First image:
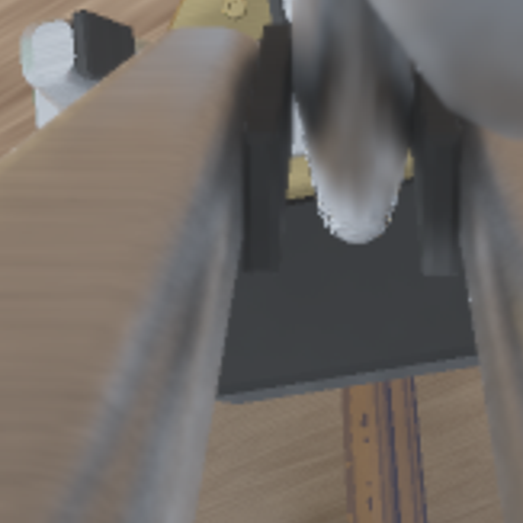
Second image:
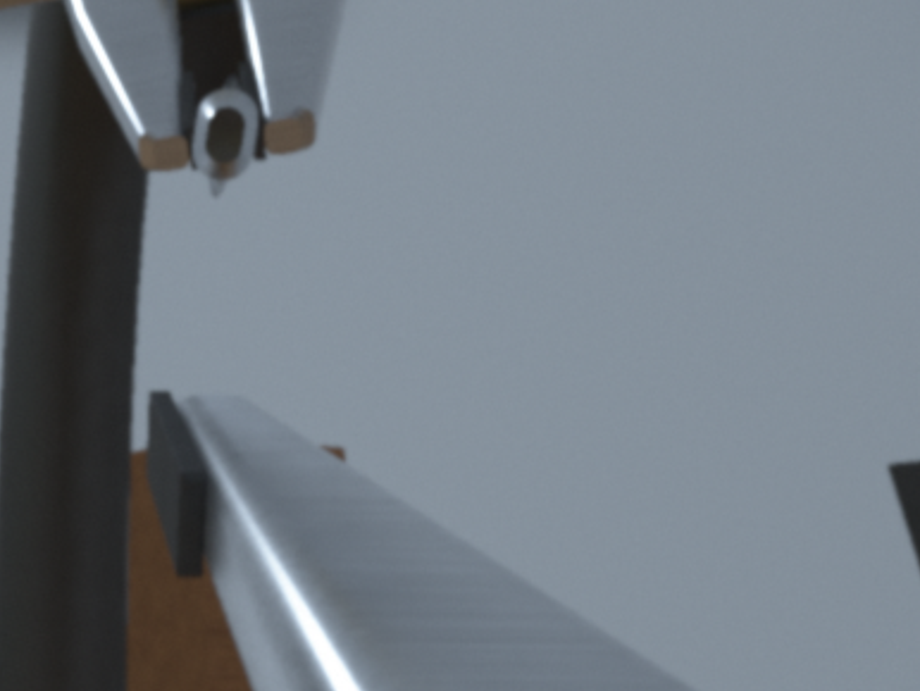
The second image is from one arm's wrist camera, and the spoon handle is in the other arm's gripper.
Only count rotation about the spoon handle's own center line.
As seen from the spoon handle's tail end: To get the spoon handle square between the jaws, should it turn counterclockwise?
no
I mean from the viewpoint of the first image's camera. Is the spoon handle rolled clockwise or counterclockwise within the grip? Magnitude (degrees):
16.1° counterclockwise
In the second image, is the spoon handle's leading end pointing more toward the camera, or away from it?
toward
